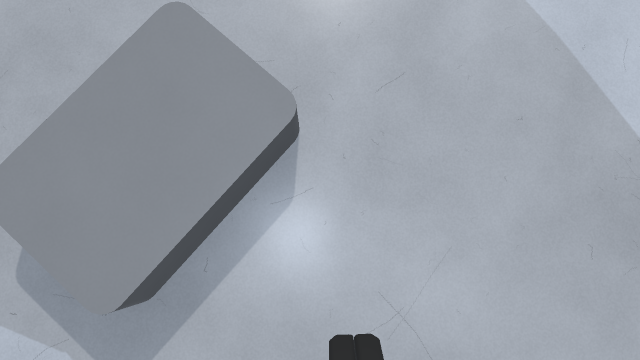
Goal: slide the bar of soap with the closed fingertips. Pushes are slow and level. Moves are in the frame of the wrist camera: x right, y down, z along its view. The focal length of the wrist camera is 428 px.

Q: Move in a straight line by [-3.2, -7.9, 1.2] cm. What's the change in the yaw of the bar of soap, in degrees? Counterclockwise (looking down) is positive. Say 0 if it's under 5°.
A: 29

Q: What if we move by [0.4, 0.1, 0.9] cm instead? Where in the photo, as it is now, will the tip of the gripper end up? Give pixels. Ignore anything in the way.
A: [363, 331]

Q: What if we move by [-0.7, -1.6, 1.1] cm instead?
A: [329, 276]
